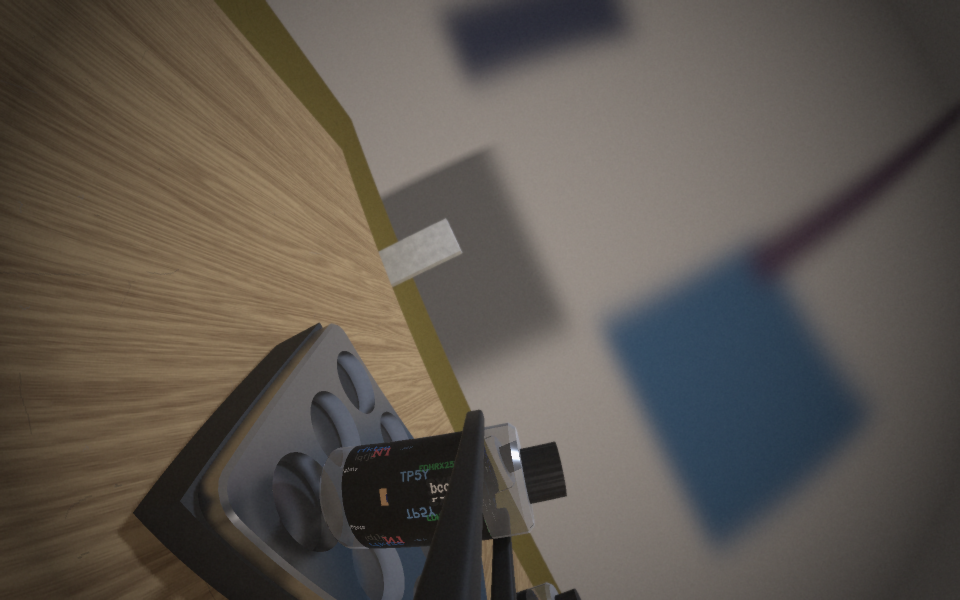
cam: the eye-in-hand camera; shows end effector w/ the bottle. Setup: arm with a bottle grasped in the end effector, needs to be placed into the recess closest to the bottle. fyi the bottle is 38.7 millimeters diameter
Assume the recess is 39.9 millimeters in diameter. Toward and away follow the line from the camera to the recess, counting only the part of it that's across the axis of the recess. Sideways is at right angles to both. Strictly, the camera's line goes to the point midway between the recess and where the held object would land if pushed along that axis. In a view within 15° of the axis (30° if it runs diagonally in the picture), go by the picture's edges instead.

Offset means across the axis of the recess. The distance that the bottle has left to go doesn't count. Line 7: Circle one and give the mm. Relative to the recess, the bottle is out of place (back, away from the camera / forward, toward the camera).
Back, away from the camera, 4 mm
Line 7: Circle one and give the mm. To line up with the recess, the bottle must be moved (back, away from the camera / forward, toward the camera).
Forward, toward the camera, 4 mm
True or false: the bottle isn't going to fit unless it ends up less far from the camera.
True
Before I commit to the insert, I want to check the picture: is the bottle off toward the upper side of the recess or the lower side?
It's off toward the lower side in the picture.
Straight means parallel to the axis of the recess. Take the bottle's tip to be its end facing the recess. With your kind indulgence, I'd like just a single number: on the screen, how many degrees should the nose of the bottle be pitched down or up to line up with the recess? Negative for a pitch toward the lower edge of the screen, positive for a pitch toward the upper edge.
-12°
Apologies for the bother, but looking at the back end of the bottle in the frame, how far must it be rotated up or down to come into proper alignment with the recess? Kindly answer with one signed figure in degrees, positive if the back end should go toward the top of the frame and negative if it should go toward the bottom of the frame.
+12°
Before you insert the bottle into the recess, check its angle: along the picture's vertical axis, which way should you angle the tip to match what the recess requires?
Down
